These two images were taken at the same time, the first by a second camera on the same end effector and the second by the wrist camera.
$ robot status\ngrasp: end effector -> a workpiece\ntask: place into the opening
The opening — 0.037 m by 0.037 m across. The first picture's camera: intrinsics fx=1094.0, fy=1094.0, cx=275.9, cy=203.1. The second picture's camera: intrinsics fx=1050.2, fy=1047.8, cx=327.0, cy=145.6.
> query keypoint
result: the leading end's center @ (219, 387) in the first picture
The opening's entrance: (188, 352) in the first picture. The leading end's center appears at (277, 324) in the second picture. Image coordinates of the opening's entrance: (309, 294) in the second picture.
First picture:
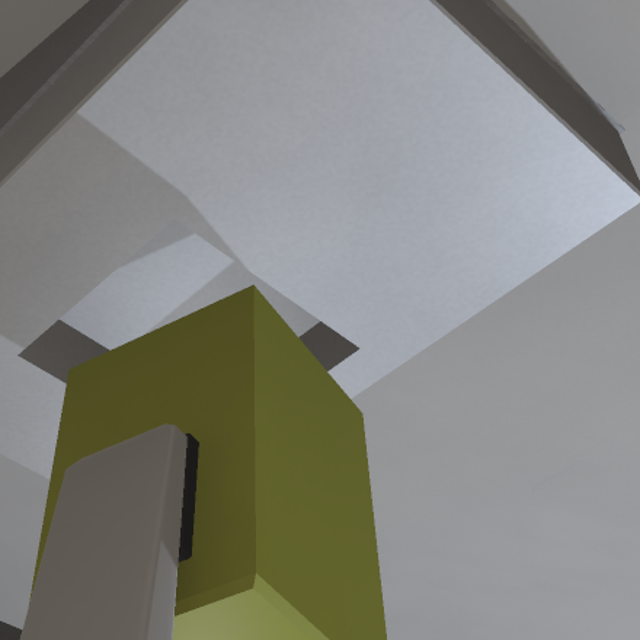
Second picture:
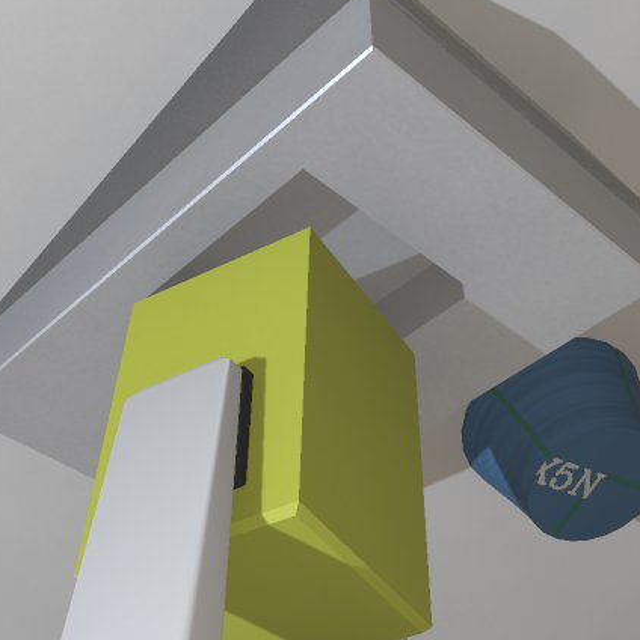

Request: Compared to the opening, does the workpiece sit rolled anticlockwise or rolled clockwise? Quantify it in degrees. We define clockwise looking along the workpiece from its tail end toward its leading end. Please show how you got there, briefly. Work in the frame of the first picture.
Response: Across its leading end, its midline runs from (138, 421) to (305, 350)
Matched to the opening, that would run from (155, 434) to (288, 335)
So it's rolled about 15° clockwise
Answer: Clockwise, 15°
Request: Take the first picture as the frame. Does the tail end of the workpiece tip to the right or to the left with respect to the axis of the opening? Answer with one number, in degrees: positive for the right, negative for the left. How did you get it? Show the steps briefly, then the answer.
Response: Leading end at (219, 387)
30 mm back along its center line: (214, 566)
If it were straight, that would be at (210, 565)
The difference has a component of 4.5 px to the right
At about 7.91 px/mm, that's 4.5 / 7.91 = 0.6 mm
Its tail end leans asin(0.6 / 30) = 1° that way, so its leading end points to the left
Answer: 1
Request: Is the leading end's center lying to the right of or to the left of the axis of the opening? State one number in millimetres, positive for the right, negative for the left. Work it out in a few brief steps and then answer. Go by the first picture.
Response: Leading end at (219, 387), opening at (188, 352)
Gap along the axis ≈ 6.7 mm
Pushed straight in, it lands at (221, 353)
Its miss has a component of 32.5 px to the right
Scale that way ≈ 6.56 px/mm
Offset = 32.5 / 6.56 = 5.0 mm
Answer: 5.0
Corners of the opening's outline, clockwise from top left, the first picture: (17, 355), (174, 219), (360, 348), (200, 461)
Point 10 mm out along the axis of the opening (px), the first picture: (184, 402)
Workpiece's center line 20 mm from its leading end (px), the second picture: (269, 432)
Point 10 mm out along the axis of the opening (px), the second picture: (308, 342)
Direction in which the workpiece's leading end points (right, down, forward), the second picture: [0.02, -0.62, 0.79]
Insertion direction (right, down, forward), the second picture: [0.00, -0.62, 0.78]
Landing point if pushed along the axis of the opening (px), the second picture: (278, 292)
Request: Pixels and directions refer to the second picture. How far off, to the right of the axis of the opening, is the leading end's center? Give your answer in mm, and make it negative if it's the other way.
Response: -4.9
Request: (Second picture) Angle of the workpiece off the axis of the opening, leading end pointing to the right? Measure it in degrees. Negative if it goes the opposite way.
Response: 1
